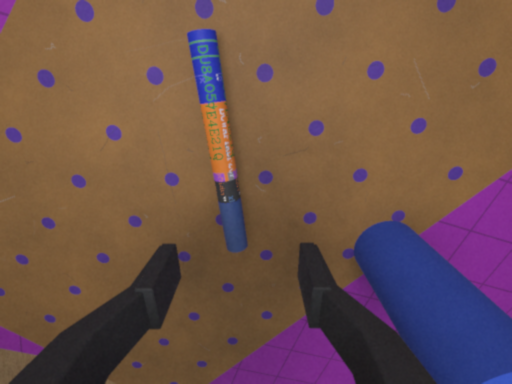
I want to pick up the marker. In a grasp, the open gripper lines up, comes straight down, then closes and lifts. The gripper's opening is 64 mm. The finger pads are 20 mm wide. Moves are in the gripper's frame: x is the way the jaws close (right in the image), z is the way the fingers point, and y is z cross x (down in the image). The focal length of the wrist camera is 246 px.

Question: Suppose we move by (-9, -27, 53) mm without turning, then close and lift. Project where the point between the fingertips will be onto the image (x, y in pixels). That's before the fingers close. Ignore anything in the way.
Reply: (229, 179)

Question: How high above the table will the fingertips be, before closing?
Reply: 6 mm

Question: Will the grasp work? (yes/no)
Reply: yes

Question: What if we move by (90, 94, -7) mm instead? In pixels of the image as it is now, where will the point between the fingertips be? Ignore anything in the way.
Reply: (379, 383)

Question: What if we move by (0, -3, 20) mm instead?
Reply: (240, 234)

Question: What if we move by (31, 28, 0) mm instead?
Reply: (293, 299)

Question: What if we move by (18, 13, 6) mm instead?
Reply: (271, 272)

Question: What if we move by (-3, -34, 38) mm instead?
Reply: (235, 177)

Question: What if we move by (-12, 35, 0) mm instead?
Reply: (221, 308)

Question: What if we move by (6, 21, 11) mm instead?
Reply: (251, 276)
